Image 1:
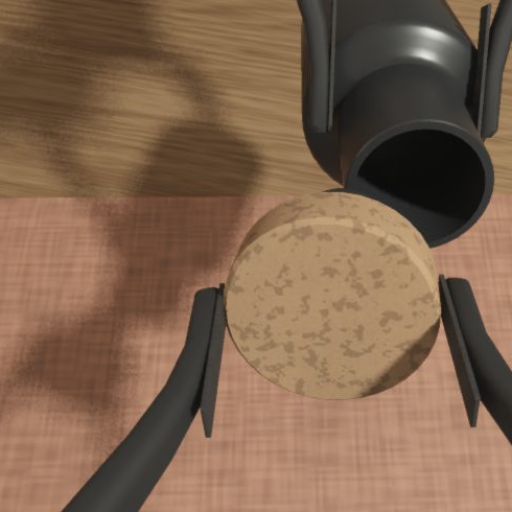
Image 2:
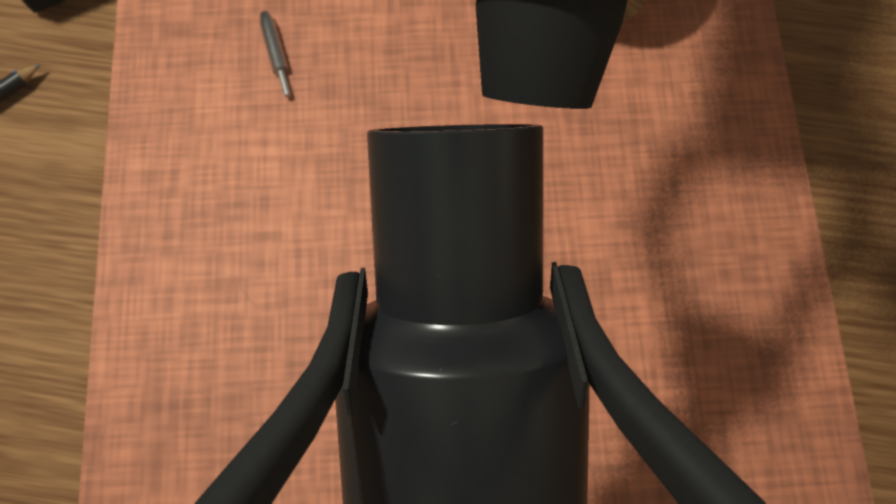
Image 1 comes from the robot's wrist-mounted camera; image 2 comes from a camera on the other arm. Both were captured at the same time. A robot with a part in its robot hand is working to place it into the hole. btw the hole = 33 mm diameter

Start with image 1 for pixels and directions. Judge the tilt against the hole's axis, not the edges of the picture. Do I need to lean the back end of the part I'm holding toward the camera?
No.
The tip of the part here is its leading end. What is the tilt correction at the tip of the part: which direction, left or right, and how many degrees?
Left, 6°
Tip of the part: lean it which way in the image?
Left
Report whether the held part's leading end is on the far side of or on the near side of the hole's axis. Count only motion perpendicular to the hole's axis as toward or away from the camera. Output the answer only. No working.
Far side
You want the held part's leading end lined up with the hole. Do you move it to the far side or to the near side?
Near side
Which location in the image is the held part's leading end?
[342, 233]
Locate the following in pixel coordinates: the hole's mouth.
[419, 189]
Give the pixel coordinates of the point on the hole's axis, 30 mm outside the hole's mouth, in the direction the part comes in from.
[439, 259]
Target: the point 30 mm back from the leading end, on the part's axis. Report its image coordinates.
[332, 297]
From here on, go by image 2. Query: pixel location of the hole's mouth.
[454, 127]
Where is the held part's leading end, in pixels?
[536, 101]
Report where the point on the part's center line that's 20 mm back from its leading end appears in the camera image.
[549, 7]
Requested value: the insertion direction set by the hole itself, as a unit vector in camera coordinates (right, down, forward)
[0.03, 0.98, 0.22]
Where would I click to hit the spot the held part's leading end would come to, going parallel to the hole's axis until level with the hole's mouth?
[536, 123]
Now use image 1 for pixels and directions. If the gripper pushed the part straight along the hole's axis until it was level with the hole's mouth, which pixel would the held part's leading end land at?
[341, 223]
